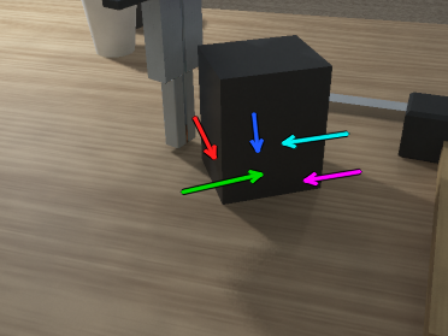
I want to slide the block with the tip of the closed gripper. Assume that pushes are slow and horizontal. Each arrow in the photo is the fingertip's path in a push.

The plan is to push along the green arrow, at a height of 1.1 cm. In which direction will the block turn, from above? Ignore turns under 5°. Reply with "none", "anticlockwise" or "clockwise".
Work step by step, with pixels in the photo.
The push goes from [183, 192] to [260, 174].
In the photo, it goes mostly right.
The center of mass is at [260, 117]. Projected to the push's height, it's at [259, 160].
The push's line passes below the center of mass.
Pushing right, below the center of mass, turns it counterclockwise.
Answer: anticlockwise
